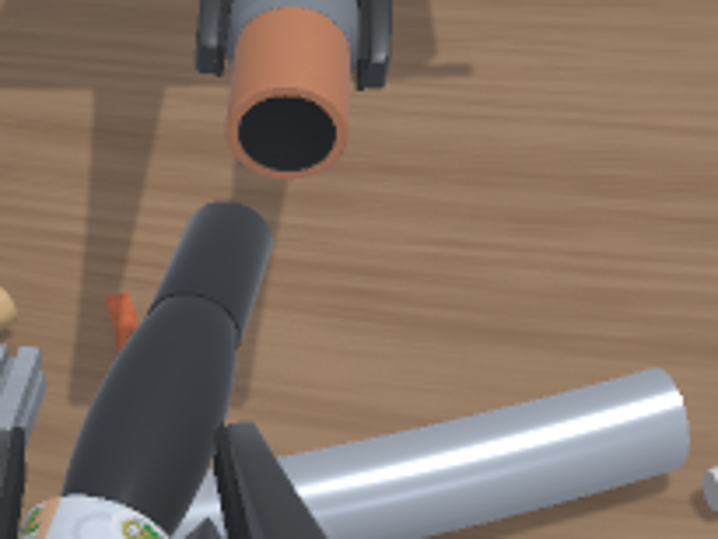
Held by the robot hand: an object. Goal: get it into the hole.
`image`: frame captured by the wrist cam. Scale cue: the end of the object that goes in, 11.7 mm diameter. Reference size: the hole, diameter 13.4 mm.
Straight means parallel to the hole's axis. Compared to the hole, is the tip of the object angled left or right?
Right.

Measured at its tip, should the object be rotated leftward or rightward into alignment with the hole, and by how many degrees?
Leftward, 8°

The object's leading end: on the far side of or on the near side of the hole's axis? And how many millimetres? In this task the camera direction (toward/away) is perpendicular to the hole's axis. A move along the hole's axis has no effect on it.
4.3 mm to the far side

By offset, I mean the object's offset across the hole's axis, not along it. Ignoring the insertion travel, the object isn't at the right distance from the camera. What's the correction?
Bring it closer to the camera.

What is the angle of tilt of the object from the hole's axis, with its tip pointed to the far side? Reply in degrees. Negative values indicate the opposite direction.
9

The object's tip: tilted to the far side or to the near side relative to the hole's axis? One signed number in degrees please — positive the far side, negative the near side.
9
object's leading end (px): (229, 236)
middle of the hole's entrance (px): (287, 134)
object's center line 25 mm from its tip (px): (184, 350)
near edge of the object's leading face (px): (233, 201)
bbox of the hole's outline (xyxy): [239, 96, 334, 170]
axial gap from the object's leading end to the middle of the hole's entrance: 17.1 mm
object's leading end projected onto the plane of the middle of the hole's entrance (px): (239, 154)
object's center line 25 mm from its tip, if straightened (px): (212, 377)
